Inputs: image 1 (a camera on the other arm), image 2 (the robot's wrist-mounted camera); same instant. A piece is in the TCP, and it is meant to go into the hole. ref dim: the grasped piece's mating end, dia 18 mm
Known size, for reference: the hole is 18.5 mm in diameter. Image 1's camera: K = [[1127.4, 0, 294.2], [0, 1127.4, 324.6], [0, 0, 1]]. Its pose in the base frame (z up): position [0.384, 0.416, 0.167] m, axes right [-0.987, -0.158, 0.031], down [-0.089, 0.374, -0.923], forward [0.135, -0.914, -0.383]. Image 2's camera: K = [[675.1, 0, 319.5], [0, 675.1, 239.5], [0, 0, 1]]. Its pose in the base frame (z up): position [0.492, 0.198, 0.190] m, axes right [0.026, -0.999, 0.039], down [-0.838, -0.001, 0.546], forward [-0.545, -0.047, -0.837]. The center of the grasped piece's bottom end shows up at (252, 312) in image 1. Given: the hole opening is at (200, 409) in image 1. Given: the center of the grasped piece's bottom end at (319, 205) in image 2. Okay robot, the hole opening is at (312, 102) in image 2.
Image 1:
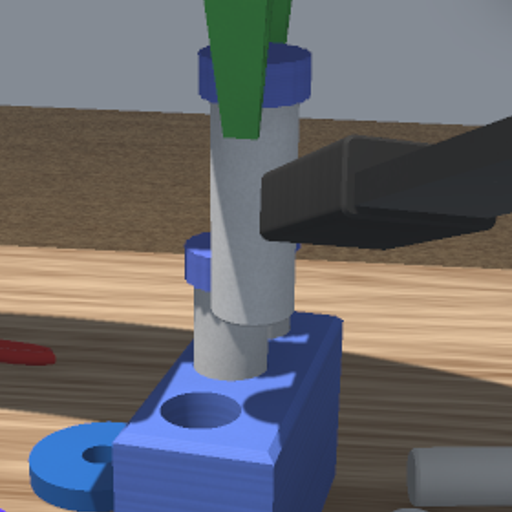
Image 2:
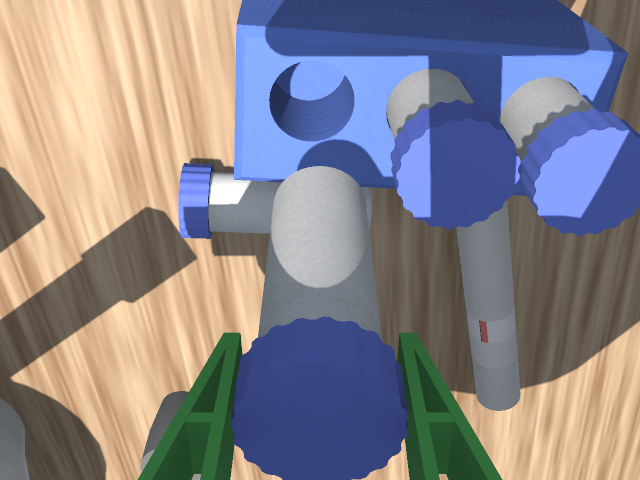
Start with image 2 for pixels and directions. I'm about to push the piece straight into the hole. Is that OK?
No. Swing the piece's back end 2° right, pivoting on its tip. Shift the piece 11 mm towards the camera. Then slide it straight in.

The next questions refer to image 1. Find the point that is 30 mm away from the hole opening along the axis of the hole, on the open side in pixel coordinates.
(200, 286)

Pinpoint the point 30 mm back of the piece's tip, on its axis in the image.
(254, 179)

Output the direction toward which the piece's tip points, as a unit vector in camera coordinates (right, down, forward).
[-0.02, 0.91, 0.42]

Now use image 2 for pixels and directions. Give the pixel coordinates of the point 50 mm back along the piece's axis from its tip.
(319, 393)

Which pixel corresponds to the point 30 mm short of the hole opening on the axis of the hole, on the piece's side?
(316, 165)

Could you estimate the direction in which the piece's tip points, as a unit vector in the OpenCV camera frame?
[0.00, -0.54, 0.84]

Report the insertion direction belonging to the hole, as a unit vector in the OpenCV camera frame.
[-0.04, -0.55, 0.84]

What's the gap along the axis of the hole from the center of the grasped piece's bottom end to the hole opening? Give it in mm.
25 mm

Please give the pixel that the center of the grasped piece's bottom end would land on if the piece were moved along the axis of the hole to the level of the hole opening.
(315, 150)

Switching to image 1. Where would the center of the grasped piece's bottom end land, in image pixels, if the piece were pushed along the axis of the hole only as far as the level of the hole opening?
(251, 412)
